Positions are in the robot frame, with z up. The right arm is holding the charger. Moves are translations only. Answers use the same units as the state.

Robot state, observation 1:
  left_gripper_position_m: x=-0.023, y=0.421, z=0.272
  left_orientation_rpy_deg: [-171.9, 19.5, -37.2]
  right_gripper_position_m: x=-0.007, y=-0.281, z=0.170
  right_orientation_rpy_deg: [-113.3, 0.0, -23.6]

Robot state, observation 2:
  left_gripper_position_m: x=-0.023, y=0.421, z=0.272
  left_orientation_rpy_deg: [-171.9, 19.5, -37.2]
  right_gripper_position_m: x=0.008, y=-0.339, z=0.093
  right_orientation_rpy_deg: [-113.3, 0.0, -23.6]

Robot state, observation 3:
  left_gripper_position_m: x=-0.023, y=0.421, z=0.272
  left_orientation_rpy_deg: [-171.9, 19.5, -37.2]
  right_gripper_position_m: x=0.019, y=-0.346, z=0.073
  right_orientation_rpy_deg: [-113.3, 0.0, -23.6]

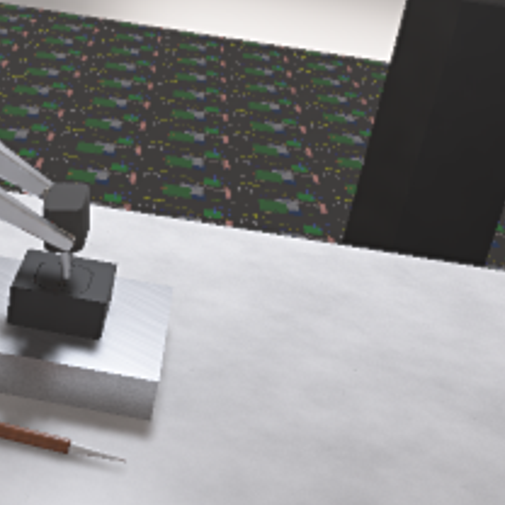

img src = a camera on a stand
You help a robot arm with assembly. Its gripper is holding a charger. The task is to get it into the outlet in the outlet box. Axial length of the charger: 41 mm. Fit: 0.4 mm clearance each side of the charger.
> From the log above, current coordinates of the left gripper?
x=-0.023, y=0.421, z=0.272

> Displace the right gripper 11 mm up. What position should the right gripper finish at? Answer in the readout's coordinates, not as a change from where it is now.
x=0.019, y=-0.346, z=0.084

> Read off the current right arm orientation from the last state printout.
[-113.3, 0.0, -23.6]
